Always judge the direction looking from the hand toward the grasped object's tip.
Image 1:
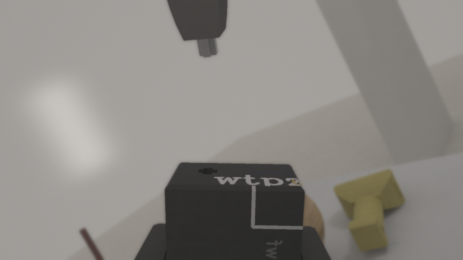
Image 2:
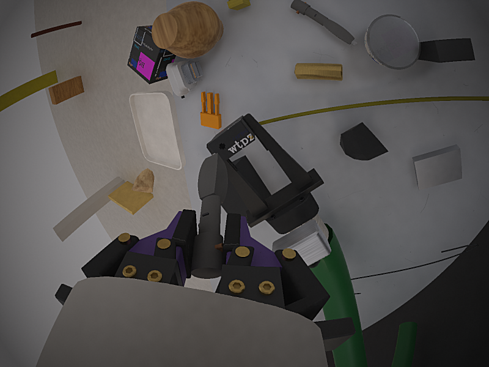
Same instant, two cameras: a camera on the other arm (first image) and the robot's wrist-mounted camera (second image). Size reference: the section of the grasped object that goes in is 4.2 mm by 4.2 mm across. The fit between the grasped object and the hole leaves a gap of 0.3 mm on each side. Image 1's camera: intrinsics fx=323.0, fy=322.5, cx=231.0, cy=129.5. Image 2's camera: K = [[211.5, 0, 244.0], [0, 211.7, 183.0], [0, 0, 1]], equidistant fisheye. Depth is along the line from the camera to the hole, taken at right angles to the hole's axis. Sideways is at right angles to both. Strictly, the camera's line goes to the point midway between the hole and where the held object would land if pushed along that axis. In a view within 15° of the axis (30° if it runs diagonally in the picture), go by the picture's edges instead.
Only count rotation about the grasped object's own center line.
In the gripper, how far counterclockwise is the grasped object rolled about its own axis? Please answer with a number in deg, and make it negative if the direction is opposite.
+31
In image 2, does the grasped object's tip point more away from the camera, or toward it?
Away
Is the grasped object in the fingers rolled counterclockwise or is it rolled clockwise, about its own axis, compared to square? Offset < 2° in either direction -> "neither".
Counterclockwise
